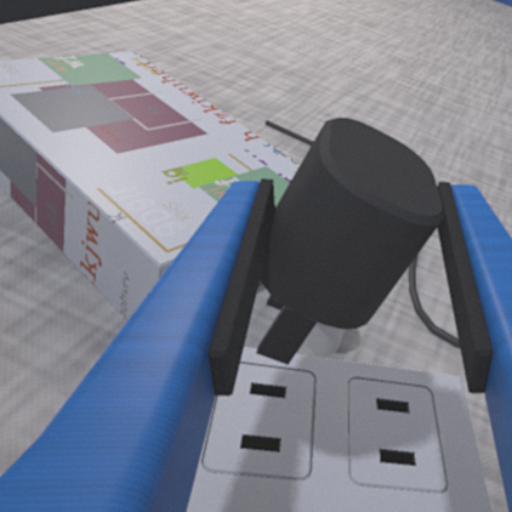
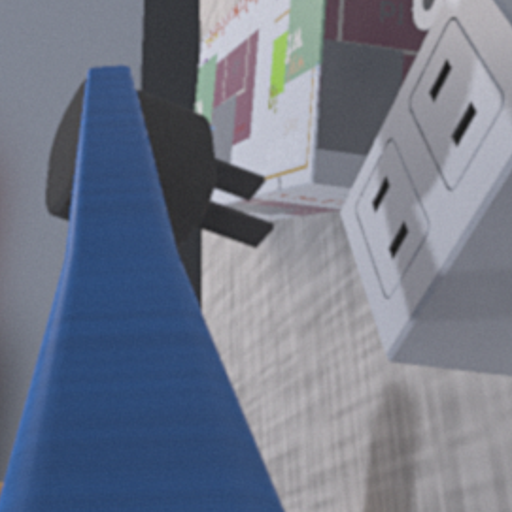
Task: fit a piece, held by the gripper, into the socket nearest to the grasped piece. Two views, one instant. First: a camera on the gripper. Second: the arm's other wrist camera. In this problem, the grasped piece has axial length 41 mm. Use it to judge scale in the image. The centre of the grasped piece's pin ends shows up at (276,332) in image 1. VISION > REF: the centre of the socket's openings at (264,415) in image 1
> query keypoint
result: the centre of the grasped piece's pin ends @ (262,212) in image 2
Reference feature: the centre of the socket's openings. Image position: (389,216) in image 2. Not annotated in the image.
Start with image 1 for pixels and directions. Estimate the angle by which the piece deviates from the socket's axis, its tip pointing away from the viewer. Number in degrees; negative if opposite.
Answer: -2.8
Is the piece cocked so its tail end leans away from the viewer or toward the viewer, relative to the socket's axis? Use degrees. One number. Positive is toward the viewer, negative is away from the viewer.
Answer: -2.8
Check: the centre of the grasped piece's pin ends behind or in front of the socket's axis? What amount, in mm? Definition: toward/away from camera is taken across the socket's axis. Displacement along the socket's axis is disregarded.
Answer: 1 mm in front
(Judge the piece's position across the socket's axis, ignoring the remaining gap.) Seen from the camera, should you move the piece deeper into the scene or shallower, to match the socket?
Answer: Deeper
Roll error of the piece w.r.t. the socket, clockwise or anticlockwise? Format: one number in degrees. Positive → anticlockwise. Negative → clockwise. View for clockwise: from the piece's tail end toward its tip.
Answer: -1.7
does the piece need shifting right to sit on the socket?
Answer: yes
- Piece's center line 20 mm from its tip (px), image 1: (325,256)
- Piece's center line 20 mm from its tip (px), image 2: (170,178)
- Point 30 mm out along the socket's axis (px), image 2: (240,197)
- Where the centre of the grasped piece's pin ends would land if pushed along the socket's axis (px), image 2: (386,228)
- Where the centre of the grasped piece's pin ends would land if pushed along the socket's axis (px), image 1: (253,418)
